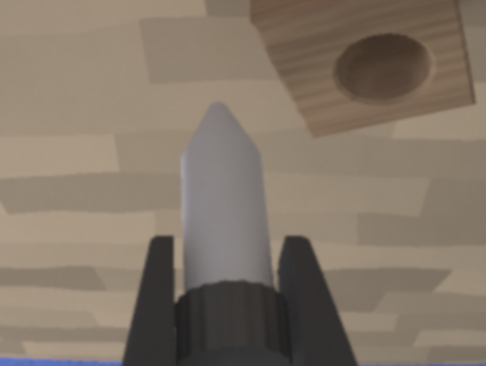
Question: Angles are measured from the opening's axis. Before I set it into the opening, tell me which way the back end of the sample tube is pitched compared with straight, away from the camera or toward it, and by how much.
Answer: Toward the camera by 3°
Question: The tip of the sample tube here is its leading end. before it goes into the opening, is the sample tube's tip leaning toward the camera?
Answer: no
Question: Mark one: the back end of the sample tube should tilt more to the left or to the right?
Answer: left
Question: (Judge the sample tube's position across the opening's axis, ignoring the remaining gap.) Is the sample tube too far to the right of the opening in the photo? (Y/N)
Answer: N
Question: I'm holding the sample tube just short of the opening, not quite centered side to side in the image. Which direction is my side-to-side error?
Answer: Leftward.
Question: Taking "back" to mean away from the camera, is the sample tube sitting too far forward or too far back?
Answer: too far back
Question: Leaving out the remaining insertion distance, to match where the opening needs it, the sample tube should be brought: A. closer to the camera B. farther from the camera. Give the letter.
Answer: A
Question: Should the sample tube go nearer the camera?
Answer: Yes
